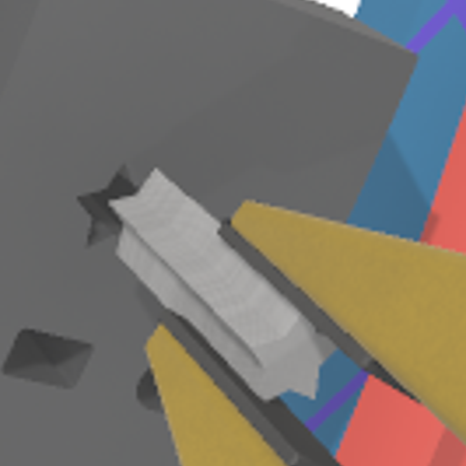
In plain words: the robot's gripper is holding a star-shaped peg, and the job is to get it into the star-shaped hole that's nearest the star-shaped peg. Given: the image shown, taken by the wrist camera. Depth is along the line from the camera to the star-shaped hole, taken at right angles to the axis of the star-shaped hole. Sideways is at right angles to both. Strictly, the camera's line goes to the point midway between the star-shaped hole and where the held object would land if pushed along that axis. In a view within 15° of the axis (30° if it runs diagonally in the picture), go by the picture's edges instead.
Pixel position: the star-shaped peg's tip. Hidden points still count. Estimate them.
(148, 214)

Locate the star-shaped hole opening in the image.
(117, 209)

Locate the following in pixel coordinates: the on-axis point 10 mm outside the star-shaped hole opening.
(148, 240)

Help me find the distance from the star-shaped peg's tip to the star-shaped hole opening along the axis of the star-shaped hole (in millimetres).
6.6 mm

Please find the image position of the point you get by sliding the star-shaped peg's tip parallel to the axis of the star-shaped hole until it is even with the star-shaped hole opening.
(128, 194)

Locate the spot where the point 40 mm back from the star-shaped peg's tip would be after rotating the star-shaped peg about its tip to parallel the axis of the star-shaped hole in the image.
(298, 364)

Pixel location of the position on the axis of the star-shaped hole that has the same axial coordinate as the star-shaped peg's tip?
(137, 229)

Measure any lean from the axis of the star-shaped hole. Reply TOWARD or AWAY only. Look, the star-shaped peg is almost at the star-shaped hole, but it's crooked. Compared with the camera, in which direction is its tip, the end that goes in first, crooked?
AWAY

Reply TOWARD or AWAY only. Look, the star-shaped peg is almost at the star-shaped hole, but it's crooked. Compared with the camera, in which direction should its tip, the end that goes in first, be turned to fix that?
TOWARD

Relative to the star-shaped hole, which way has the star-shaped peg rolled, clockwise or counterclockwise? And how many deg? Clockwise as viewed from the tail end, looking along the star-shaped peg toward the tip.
clockwise, 1 degree
